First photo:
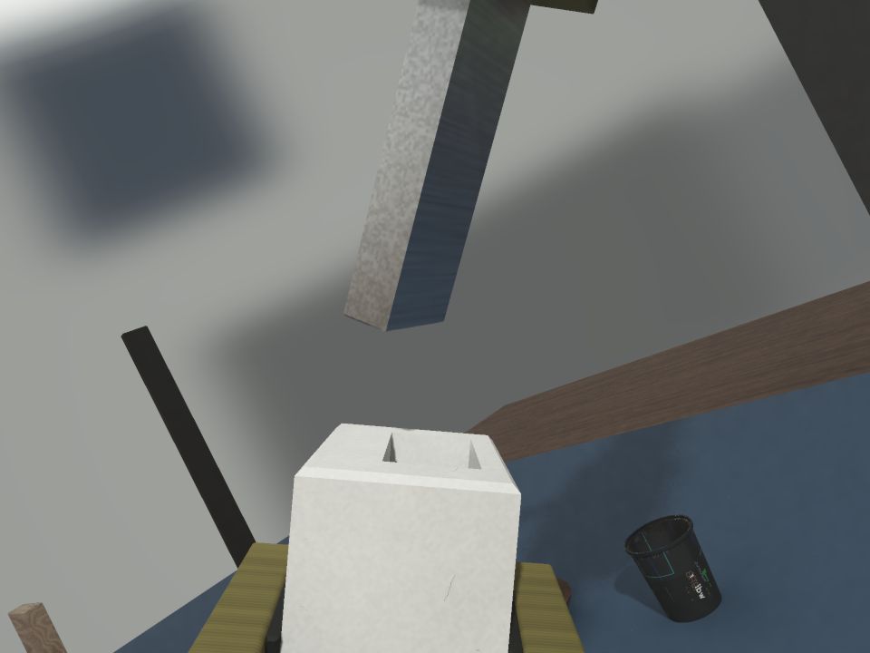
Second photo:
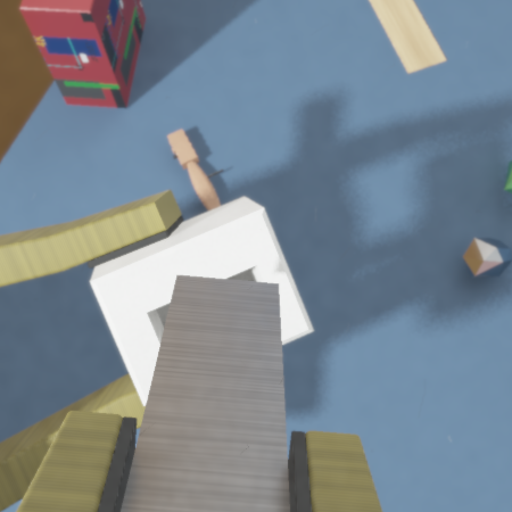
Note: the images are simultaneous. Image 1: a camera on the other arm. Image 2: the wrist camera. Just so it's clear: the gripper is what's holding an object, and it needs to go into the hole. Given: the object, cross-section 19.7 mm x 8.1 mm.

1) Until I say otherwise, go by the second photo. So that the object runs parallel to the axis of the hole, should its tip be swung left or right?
left
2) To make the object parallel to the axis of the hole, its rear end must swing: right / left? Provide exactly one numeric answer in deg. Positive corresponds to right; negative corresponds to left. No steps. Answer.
8
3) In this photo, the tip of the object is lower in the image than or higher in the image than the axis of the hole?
higher
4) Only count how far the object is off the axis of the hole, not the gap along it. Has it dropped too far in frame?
No
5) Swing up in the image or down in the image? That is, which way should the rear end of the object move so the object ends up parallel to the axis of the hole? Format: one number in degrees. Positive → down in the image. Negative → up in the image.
-14
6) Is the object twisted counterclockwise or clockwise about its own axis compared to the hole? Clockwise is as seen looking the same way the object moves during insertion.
clockwise
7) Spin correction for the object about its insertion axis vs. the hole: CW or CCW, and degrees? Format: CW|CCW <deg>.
CCW 27
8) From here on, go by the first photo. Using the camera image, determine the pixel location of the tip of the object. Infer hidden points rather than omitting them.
(396, 319)
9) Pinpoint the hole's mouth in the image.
(431, 448)
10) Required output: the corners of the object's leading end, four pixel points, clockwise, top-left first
(342, 315), (405, 308), (443, 322), (385, 333)
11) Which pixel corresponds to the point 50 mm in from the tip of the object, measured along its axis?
(476, 7)
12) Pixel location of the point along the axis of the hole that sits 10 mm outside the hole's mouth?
(436, 387)
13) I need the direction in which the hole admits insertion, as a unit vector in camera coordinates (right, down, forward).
[-0.08, 1.00, 0.01]
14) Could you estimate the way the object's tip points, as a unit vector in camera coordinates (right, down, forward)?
[-0.26, 0.94, 0.22]
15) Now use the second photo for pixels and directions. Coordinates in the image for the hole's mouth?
(214, 318)
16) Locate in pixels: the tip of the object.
(226, 297)
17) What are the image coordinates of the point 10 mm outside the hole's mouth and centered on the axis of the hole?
(218, 328)
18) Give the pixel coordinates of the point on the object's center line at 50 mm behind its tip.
(212, 451)
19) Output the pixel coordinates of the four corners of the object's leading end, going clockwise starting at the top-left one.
(176, 273), (279, 282), (274, 320), (174, 311)
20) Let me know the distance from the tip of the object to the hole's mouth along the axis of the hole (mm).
20.4 mm
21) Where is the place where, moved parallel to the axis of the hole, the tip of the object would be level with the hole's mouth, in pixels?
(217, 279)
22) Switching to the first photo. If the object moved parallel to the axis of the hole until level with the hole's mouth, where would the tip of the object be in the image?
(386, 440)
